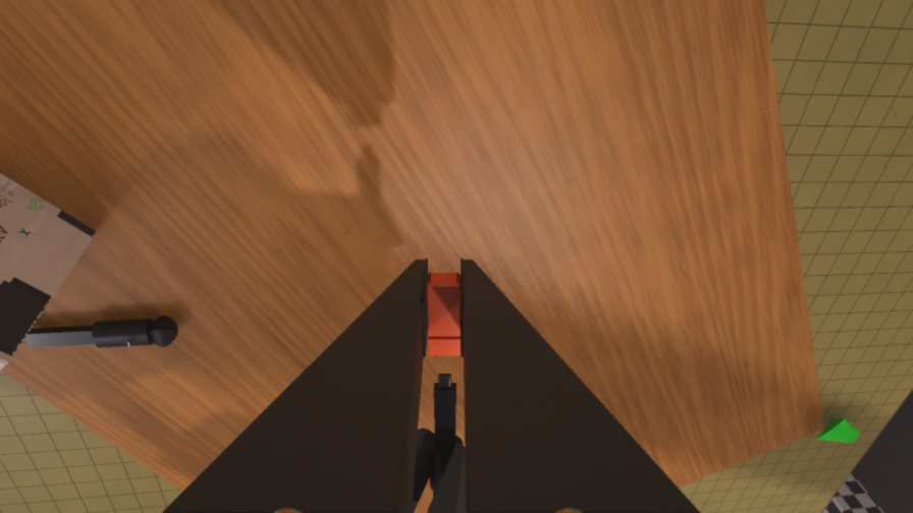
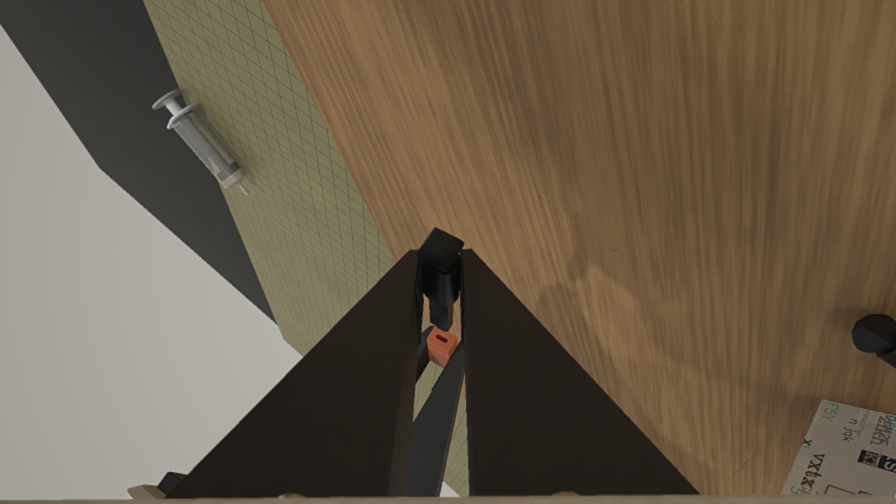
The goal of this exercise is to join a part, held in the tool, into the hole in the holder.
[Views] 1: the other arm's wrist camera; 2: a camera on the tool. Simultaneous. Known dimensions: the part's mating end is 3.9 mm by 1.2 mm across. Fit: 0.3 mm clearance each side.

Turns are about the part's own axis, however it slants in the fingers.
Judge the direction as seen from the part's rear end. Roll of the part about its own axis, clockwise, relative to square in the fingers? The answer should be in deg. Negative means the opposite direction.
+31
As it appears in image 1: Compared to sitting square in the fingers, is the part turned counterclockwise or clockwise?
counterclockwise
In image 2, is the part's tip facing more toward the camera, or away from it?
away
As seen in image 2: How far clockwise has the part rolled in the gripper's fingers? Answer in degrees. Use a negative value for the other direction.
+31
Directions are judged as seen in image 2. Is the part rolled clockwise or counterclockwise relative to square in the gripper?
clockwise
